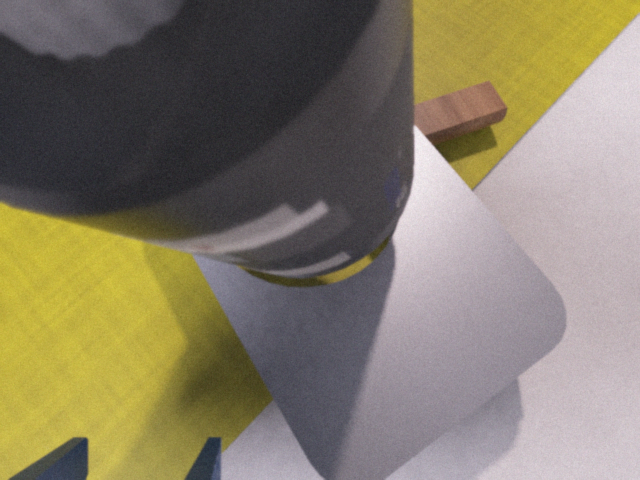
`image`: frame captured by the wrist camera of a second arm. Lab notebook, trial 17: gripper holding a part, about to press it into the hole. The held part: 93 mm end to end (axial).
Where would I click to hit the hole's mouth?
(303,190)

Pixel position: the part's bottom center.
(304,171)

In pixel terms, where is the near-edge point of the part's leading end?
(316,270)

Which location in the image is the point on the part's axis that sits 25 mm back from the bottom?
(277,136)

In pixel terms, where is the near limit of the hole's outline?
(310,287)

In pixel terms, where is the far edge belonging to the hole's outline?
(297,108)

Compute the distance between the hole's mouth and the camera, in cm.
13.8 cm

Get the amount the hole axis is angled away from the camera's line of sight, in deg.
28

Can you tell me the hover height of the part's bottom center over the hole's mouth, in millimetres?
16

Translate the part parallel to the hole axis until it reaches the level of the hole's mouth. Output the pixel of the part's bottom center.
(306,194)

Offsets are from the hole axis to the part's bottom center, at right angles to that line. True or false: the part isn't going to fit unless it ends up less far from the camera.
False

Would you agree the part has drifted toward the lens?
Yes

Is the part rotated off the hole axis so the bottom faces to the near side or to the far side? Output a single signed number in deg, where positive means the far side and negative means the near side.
9

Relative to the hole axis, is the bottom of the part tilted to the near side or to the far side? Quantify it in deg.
9° to the far side

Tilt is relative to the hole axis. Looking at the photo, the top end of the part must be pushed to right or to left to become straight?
right
